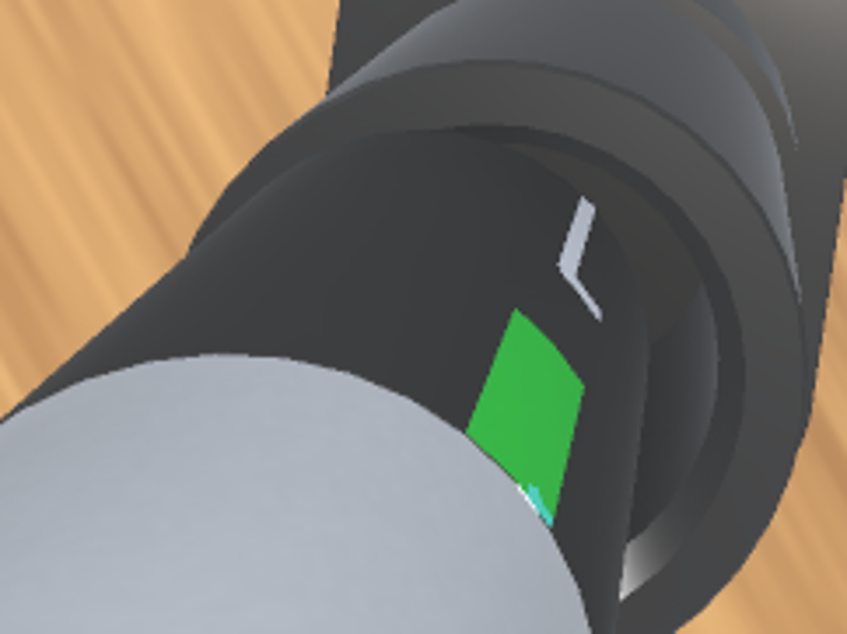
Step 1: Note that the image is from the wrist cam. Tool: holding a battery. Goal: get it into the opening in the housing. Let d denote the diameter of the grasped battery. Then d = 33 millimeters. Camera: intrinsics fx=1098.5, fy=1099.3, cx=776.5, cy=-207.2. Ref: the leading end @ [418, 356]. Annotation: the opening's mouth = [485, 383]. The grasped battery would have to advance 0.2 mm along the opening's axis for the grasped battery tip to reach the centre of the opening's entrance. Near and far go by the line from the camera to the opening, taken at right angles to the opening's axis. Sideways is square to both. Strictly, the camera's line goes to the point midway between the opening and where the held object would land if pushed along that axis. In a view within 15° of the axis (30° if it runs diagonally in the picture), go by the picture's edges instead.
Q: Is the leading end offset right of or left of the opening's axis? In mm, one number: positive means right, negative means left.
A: -5.2
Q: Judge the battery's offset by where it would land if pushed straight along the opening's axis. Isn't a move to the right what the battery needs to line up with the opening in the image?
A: Yes
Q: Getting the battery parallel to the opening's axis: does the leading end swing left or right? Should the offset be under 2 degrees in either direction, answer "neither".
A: neither
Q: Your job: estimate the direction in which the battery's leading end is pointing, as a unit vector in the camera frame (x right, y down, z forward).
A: [-0.05, -0.01, 1.00]
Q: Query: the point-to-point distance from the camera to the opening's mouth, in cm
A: 9.3 cm
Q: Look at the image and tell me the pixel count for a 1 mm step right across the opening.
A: 13.8
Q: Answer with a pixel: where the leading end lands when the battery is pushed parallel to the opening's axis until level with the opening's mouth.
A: [419, 355]
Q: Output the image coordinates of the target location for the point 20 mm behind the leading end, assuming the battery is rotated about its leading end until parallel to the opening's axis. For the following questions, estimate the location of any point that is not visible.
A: [316, 551]
